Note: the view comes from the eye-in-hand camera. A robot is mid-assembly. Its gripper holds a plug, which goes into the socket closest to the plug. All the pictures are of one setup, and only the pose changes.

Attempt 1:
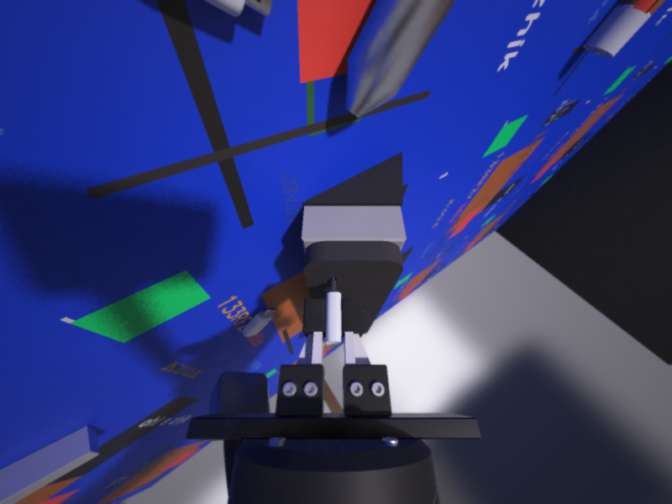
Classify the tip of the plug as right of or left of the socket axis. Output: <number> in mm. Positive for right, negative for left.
0

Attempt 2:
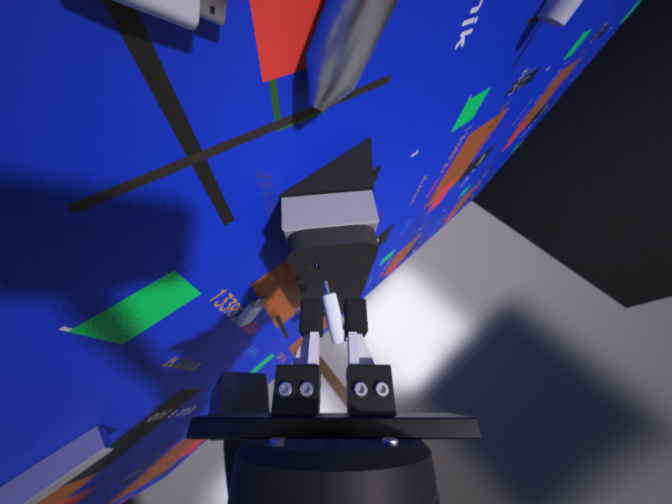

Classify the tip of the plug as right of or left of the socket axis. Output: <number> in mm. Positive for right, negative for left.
+4

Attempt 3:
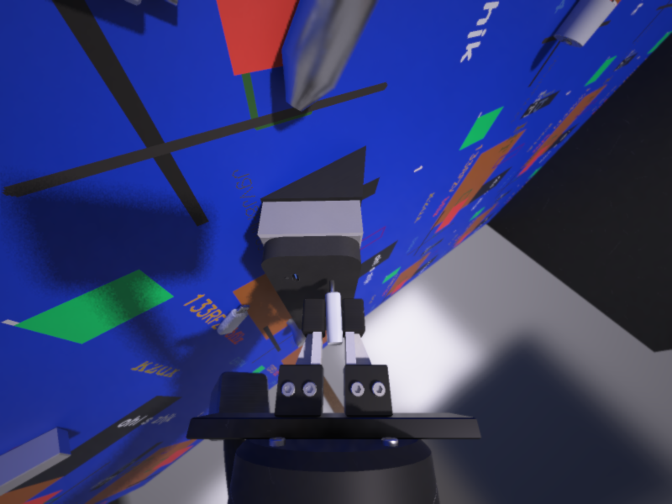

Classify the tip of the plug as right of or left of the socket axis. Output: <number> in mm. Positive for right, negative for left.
+18

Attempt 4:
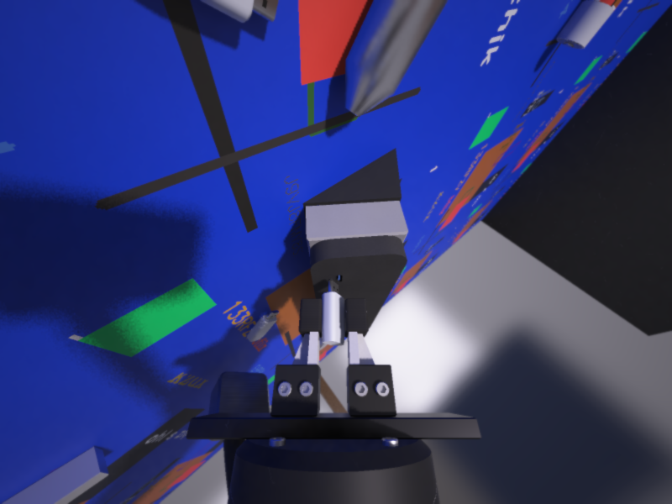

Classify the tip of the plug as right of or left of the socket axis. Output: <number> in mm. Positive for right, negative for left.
-3

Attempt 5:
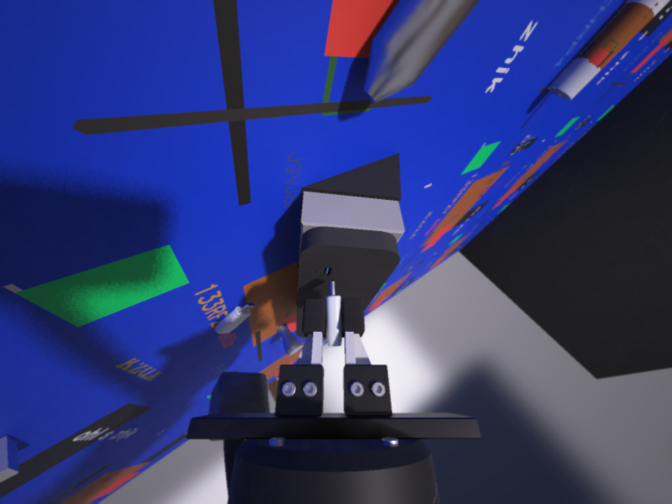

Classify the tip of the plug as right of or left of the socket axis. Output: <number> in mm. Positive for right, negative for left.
+2
